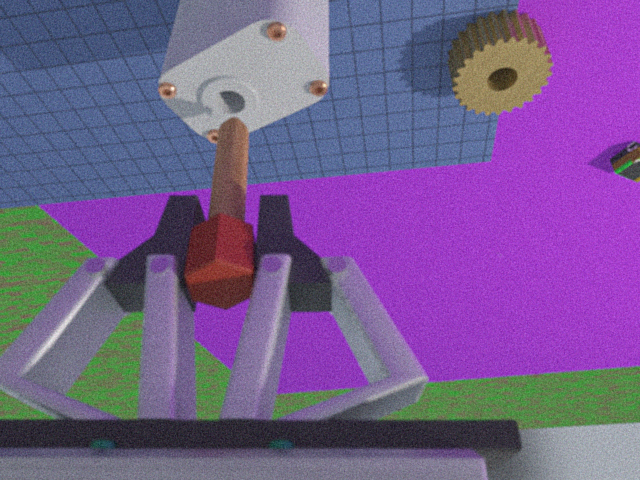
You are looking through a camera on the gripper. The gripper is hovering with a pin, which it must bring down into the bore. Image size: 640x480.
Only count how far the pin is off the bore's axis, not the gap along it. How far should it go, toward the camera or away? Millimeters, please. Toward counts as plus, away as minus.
+2 mm
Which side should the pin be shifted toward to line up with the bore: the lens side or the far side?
the lens side
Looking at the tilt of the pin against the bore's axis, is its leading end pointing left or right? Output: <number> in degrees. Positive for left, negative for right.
1
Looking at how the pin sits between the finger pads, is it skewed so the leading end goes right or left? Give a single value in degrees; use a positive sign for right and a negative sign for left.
-5
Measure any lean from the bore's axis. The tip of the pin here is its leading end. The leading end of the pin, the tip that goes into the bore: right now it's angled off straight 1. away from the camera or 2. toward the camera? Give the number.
1
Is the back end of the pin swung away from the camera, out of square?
No
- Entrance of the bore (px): (230, 102)
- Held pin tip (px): (234, 123)
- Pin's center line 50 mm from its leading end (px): (226, 214)
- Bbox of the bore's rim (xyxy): [214, 90, 245, 113]
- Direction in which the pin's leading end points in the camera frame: [-0.08, -0.66, 0.74]
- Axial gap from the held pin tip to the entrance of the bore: 8 mm
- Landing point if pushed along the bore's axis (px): (236, 108)
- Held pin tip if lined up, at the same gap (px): (227, 117)
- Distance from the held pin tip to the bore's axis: 3 mm
